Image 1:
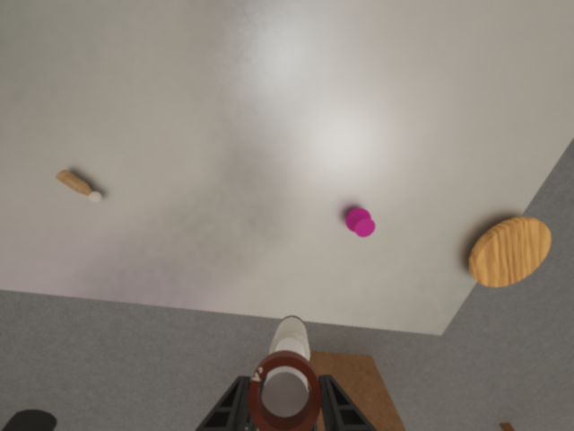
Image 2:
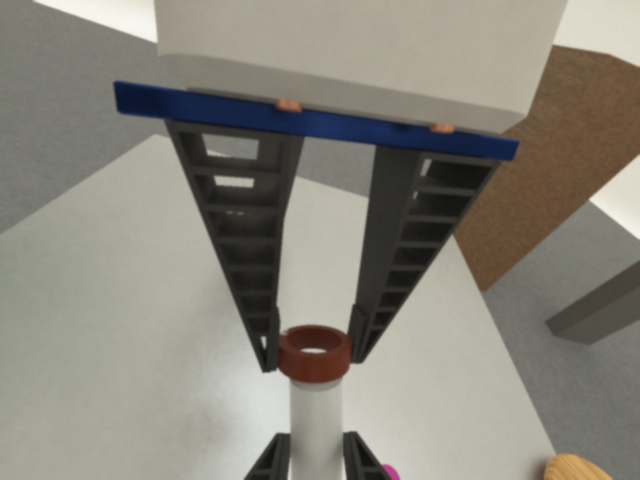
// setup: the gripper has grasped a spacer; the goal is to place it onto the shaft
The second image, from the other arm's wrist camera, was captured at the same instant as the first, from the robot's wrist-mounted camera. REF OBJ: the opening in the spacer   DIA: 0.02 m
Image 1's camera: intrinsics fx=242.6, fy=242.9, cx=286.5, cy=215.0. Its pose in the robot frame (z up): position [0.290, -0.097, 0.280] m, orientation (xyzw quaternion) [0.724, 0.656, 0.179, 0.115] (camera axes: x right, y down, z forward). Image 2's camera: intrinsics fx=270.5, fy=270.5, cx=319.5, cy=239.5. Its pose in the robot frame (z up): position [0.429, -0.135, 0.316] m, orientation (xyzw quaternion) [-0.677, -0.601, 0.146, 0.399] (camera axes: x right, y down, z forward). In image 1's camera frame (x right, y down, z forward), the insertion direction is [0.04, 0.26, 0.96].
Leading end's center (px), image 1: [284, 387]
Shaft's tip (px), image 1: [285, 398]
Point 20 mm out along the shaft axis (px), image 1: [282, 427]
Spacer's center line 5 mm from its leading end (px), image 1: [284, 392]
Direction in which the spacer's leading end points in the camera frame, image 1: [-0.01, 0.26, 0.97]
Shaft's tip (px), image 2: [316, 374]
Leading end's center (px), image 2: [313, 362]
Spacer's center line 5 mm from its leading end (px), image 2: [313, 348]
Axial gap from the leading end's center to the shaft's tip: 2.0 mm
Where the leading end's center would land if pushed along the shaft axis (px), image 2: [313, 367]
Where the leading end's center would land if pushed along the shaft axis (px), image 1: [285, 385]
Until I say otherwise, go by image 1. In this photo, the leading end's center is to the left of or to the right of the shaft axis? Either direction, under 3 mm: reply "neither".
neither
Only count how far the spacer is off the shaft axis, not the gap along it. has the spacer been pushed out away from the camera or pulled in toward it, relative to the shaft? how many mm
pulled in toward the camera, 4.6 mm
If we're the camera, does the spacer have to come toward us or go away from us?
away from us
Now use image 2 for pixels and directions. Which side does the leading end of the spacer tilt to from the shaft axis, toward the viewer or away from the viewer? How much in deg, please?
Toward, 1 degree
